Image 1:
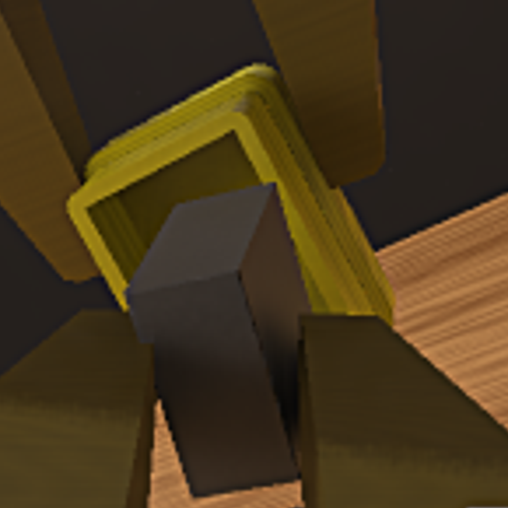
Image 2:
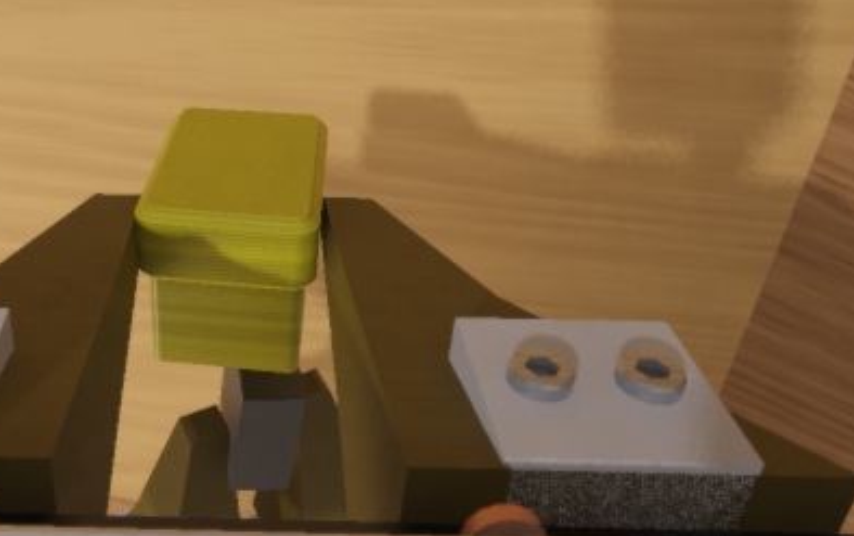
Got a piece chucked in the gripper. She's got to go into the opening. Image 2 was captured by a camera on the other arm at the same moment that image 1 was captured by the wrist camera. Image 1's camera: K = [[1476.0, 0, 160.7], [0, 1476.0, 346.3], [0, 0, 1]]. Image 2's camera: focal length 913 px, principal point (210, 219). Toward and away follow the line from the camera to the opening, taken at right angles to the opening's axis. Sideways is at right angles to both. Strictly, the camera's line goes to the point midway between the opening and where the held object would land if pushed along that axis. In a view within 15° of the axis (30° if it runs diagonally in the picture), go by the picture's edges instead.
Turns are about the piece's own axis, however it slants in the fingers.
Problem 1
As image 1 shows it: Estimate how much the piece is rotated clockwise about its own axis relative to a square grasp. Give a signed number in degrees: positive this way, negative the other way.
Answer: -17.3

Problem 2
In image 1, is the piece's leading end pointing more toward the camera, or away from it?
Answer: away

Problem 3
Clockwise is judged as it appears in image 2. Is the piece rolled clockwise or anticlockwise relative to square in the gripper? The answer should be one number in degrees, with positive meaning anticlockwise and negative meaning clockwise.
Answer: -17.3

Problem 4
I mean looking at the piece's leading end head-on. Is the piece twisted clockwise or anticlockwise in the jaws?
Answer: clockwise

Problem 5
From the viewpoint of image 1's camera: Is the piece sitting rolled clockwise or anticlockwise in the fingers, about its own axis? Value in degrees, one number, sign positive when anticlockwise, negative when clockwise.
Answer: 17.3
